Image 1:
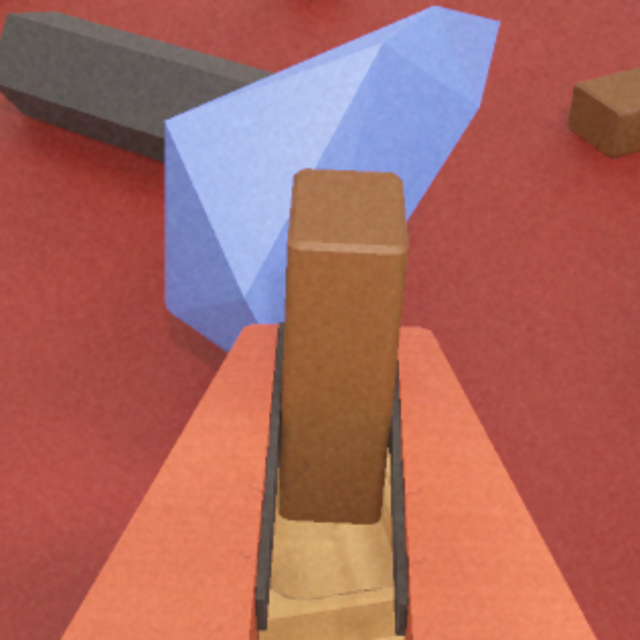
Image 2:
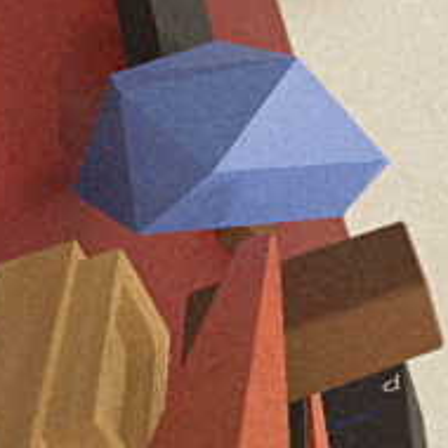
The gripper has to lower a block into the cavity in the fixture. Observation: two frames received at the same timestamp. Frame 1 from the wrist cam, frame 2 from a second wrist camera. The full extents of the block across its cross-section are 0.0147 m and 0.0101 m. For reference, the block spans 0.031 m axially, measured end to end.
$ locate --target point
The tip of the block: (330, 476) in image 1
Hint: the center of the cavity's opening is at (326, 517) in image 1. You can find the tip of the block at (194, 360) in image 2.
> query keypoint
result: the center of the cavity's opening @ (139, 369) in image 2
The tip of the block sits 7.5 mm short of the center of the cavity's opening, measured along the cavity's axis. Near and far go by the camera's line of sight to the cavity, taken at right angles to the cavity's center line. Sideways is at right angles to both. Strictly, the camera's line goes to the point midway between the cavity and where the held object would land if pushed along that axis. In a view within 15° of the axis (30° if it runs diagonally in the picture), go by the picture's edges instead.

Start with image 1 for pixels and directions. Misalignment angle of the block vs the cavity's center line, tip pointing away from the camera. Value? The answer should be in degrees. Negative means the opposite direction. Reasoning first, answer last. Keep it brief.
If it were straight, the block would be seen about 45° from end-on
It's seen about 49° from end-on
Its back end leans 49 - 45 = 4° farther from the camera, so its tip points closer to the camera
So: -4
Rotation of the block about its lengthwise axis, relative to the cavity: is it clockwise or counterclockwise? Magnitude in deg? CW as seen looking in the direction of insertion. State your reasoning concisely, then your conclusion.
Across its tip, its midline runs from (286, 474) to (374, 478)
Matched to the cavity, that would run from (286, 481) to (373, 471)
So it's rolled about 14° clockwise
So: 14° clockwise
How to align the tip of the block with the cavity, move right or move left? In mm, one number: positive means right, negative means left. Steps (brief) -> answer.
Tip at (330, 476), cavity at (326, 517)
Gap along the axis ≈ 7.5 mm
Pushed straight in, it lands at (329, 526)
Its miss has a component of 2.8 px right
Scale that way ≈ 9.36 px/mm
Offset = 2.8 / 9.36 = 0.3 mm
So: -0.3
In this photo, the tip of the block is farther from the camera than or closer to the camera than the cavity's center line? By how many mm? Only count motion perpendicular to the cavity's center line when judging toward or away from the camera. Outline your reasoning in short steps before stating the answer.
Image 1: tip at (330, 476), cavity at (326, 517)
Image 2: tip at (194, 360), cavity at (139, 369)
Let g be the gap along the axis, d the offset away from image 1's camera, and s the offset to the right in image 1
s ≈ 0.3 mm
In image 1 it looks 4.2 mm out along the axis: 0.68 g + 0.74 d = 4.2
In image 2 it looks 6.8 mm out along the axis: 0.94 g + 0.27 d + 0.21 s = 6.8
Solving: g = 7.5 mm, d = -1.2 mm
So: 1.2 mm closer
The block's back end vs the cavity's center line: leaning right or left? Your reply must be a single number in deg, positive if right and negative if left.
+2
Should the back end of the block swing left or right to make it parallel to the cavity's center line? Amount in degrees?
2° left
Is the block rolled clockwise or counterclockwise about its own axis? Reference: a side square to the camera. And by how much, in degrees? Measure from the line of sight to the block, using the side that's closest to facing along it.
2° counterclockwise
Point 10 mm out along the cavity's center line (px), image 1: (327, 450)
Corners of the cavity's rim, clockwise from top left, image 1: (247, 466), (369, 449), (414, 575), (277, 596)
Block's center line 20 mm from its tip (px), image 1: (341, 313)
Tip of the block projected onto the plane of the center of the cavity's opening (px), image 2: (138, 378)
